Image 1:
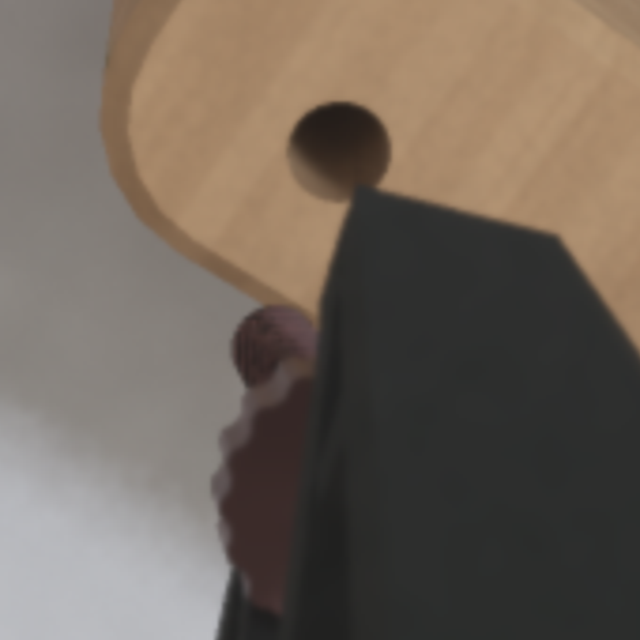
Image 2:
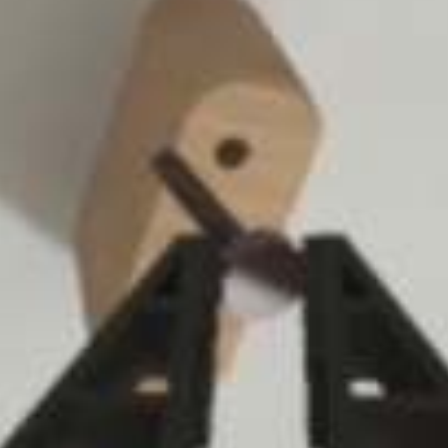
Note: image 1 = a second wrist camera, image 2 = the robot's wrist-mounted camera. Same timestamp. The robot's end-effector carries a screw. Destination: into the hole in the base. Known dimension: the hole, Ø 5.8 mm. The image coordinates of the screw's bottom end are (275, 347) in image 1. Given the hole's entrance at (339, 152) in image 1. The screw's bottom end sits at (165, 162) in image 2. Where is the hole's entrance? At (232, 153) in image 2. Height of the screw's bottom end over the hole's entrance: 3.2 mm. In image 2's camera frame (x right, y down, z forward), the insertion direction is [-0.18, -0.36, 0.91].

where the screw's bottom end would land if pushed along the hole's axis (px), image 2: (162, 153)
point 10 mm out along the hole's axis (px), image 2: (244, 181)
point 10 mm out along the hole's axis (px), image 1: (350, 210)
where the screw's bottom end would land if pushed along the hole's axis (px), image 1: (273, 326)
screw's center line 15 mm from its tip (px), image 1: (306, 400)
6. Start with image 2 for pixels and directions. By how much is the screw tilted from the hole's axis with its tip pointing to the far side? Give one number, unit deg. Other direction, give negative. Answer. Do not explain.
-4.7
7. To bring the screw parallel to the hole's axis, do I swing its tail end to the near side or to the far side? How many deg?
near side, 4.7°
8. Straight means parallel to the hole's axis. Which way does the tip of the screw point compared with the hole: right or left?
Left
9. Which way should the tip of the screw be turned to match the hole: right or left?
Right
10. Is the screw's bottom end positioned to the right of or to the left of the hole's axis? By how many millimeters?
left, 10.0 mm
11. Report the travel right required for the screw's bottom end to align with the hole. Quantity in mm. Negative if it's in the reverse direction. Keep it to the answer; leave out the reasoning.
10.0
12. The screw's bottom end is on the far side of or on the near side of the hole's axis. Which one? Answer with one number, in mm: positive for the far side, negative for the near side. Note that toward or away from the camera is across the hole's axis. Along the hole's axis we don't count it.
-4.2
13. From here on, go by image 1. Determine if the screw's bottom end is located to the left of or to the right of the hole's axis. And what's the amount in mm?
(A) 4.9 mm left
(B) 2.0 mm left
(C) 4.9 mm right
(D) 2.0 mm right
A
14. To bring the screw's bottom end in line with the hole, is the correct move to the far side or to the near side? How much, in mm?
near side, 9.6 mm
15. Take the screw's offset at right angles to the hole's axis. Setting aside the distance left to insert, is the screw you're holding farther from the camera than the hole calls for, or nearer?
Farther
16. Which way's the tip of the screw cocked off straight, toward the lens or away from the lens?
Away
